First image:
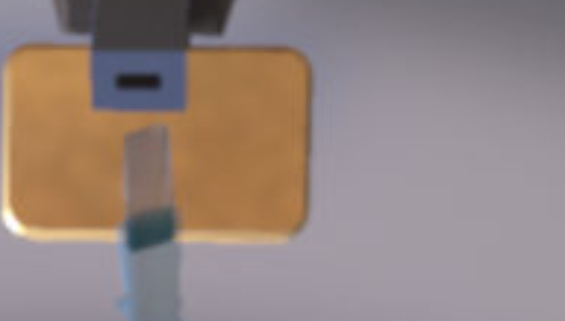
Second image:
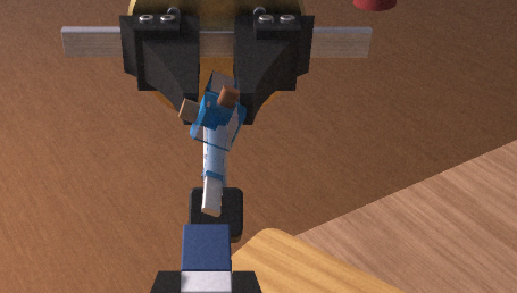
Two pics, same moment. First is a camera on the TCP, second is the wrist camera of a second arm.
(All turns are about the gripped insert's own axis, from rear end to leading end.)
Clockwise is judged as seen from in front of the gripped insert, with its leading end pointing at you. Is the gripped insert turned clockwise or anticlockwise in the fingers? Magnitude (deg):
Clockwise, 21°
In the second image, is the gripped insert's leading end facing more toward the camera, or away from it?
Toward
